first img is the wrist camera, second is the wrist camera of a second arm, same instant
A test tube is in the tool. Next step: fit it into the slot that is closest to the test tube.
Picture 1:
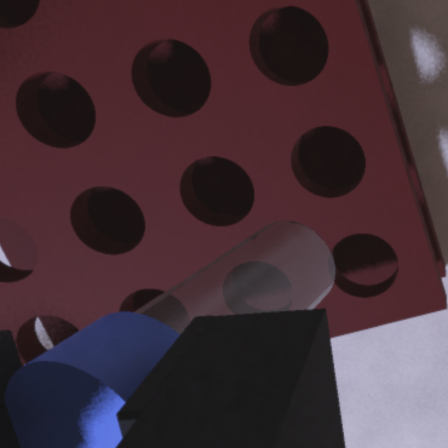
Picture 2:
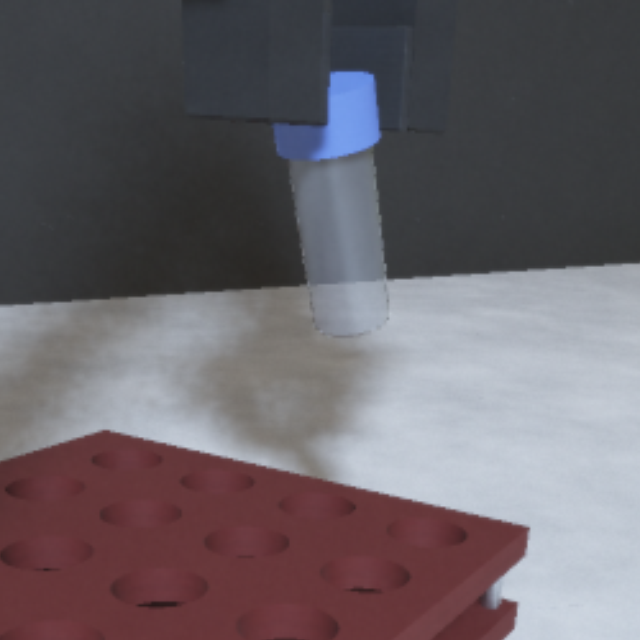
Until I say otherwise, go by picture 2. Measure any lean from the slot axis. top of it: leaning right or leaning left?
left

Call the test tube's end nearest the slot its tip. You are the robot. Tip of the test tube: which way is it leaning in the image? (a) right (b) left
a

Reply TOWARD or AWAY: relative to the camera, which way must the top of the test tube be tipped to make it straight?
AWAY

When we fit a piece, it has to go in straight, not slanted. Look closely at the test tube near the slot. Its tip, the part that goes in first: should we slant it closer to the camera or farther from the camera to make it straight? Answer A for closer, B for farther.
A

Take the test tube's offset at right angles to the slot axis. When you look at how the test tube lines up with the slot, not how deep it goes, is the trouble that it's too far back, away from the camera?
No

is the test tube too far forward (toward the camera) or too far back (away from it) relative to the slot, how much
too far forward, 3.9 mm

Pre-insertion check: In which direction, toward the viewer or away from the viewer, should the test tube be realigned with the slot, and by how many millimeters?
Away from the viewer, 3.9 mm

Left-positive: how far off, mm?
-6.4 mm

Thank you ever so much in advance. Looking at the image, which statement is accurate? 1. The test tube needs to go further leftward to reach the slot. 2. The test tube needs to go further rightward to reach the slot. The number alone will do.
1

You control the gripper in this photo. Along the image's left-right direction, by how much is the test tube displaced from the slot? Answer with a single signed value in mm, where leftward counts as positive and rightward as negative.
-6.4 mm
